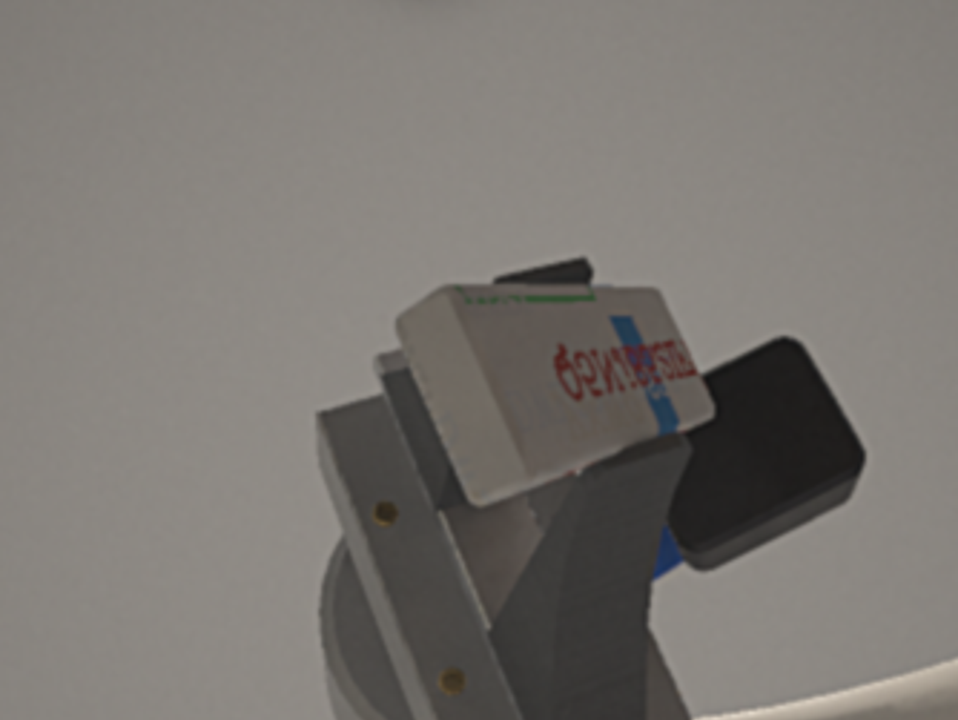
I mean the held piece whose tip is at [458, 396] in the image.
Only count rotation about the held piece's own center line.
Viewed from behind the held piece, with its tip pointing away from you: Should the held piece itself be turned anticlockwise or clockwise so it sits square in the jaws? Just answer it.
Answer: clockwise
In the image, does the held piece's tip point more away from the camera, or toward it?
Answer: toward
